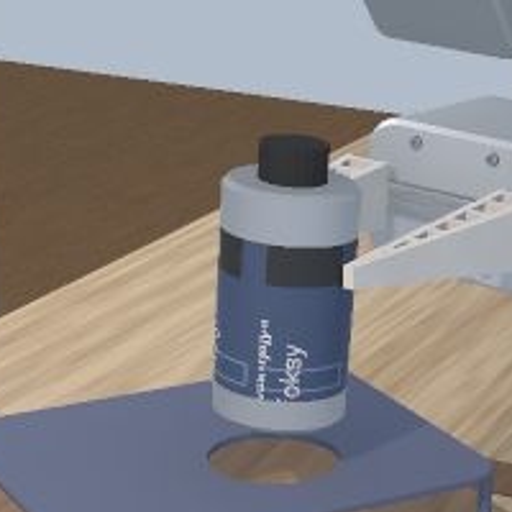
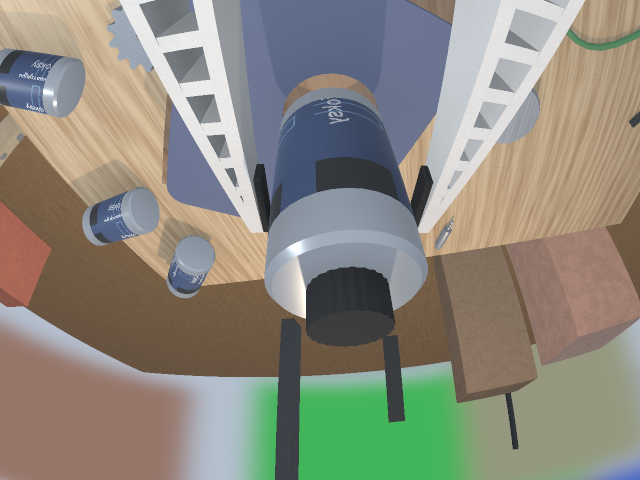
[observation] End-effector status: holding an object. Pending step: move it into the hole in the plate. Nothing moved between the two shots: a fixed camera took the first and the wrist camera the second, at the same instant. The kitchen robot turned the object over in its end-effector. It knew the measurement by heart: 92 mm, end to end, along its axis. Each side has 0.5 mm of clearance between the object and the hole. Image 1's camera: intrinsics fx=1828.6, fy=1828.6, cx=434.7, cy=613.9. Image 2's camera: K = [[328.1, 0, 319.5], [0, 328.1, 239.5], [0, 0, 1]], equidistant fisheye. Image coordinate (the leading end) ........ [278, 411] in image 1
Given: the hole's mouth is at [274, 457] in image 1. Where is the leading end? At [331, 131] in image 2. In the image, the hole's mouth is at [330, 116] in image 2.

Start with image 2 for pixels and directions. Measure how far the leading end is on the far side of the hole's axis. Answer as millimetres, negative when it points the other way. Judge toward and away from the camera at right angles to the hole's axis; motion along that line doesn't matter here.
-2
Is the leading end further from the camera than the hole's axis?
No
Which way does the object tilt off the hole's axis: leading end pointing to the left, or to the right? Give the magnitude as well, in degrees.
Left, 2°
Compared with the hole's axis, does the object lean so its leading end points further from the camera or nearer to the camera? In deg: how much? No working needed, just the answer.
Further, 3°
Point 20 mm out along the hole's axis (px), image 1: [274, 402]
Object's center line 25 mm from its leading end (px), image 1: [282, 341]
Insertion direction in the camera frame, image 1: [-0.04, 0.88, 0.47]
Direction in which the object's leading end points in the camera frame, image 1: [-0.10, 0.89, 0.44]
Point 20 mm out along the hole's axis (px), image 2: [331, 140]
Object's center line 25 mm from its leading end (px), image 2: [335, 165]
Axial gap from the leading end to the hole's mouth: 16 mm
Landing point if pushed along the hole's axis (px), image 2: [330, 113]
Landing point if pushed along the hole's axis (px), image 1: [278, 455]
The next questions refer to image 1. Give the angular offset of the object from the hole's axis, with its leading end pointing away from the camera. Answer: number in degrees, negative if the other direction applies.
-1
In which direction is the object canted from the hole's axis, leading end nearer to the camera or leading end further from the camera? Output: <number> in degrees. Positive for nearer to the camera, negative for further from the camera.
1
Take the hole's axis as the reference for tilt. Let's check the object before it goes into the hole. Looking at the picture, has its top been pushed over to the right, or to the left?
Right
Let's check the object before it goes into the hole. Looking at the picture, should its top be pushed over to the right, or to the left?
Left
